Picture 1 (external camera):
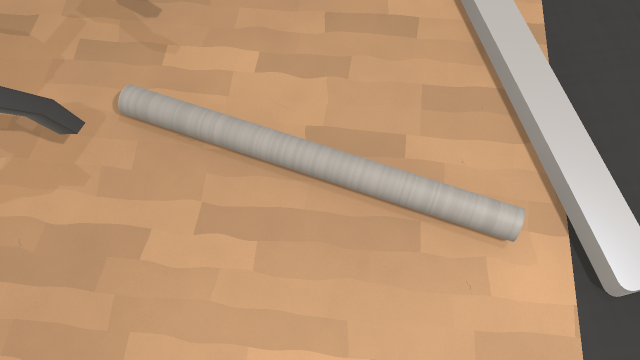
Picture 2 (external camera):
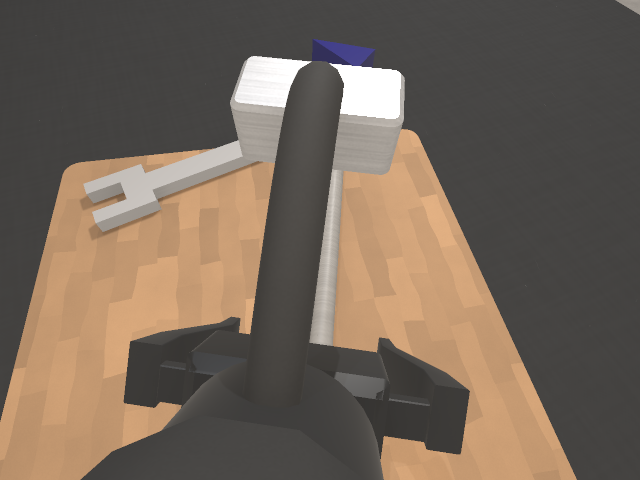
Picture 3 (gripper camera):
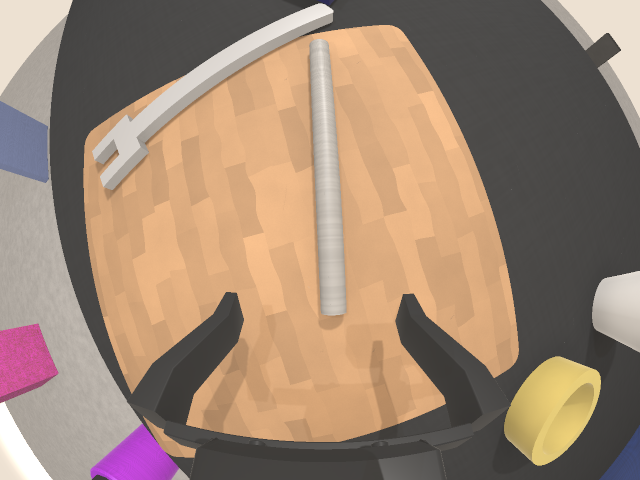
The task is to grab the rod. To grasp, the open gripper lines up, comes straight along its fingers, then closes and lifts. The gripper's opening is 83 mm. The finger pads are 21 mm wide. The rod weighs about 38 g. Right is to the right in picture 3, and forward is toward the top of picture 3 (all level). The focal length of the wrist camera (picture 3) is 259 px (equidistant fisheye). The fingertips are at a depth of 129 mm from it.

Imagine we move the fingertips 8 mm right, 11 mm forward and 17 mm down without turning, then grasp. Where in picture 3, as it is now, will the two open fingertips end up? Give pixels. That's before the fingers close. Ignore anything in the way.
[262, 283] and [403, 284]

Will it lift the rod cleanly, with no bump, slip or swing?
No.
